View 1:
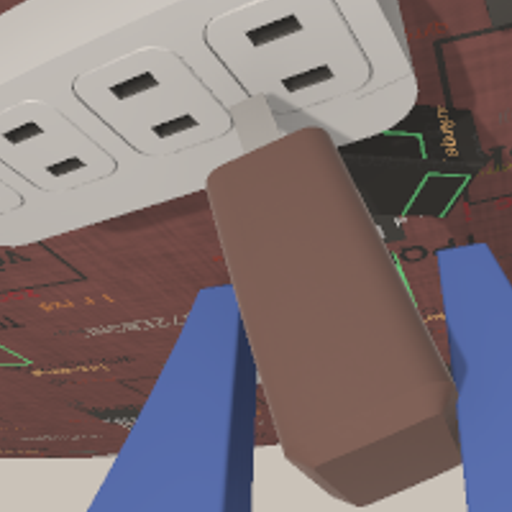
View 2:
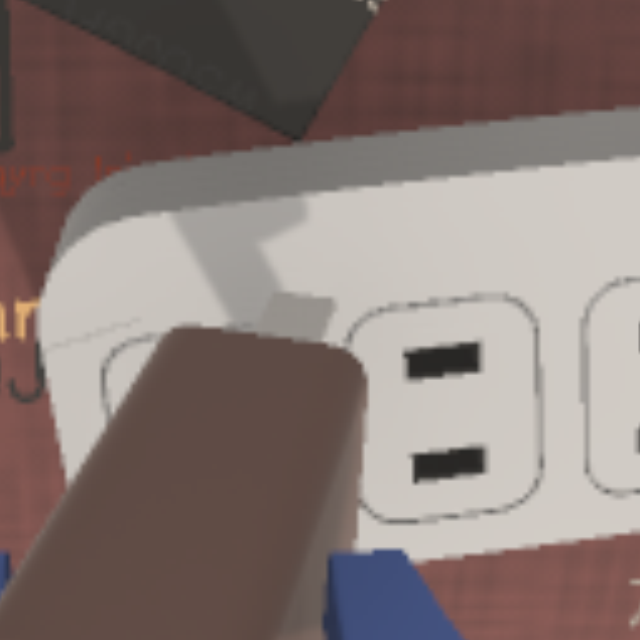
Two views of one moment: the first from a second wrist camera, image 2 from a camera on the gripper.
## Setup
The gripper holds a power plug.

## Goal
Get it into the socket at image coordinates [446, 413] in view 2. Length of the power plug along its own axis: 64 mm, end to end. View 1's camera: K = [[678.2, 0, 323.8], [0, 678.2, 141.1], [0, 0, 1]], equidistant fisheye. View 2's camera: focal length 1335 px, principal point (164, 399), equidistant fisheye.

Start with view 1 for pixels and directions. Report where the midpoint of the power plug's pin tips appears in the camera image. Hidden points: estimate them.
(259, 126)

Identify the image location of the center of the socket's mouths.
(154, 106)

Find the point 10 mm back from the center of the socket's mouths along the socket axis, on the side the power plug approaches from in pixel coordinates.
(150, 153)

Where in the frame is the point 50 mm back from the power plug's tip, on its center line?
(355, 368)

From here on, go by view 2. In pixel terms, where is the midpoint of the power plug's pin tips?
(303, 352)

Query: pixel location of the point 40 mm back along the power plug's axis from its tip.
(195, 595)

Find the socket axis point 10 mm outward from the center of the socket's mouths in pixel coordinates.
(462, 454)

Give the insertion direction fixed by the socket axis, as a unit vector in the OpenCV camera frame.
[0.03, -0.42, 0.91]

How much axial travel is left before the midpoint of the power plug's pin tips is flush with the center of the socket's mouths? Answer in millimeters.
3.0 mm

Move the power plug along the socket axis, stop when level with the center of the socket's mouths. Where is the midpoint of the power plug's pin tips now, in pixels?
(301, 341)

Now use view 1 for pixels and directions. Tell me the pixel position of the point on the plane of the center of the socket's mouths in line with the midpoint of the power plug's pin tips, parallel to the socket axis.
(259, 113)

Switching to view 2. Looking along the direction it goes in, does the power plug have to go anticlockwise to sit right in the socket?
Yes

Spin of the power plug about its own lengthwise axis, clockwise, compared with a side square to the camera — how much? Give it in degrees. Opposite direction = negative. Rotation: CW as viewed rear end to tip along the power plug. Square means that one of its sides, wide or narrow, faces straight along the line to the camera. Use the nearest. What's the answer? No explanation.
-18

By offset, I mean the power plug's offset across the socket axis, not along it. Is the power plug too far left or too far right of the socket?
left

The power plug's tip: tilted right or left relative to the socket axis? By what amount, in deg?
right, 18°

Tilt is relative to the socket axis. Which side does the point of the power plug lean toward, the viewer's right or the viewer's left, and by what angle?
The viewer's right, 18°

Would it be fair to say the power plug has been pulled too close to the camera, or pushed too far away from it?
pulled

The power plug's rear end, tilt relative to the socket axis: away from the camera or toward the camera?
away

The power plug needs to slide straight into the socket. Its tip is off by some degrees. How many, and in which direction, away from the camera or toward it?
3 degrees, toward the camera.
